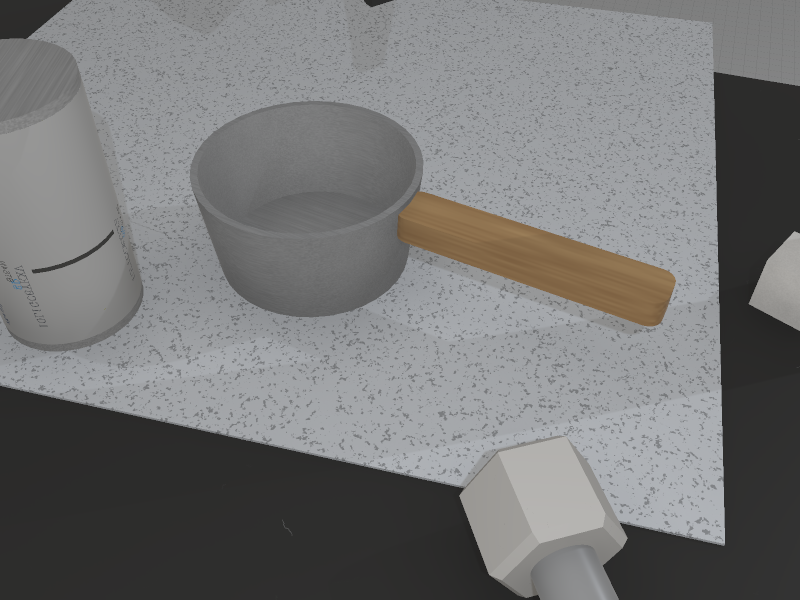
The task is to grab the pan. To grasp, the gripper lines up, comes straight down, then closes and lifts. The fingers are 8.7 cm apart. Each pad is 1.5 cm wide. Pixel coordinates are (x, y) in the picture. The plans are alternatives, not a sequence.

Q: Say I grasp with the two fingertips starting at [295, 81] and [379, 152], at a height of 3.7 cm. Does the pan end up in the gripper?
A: No.

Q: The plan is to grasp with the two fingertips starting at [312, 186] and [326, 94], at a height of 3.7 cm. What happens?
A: It's held firmly, and lifts cleanly.

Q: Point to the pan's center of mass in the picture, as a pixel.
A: [329, 222]

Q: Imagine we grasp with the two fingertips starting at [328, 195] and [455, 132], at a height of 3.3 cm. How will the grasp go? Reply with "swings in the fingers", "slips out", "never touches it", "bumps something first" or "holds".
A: holds
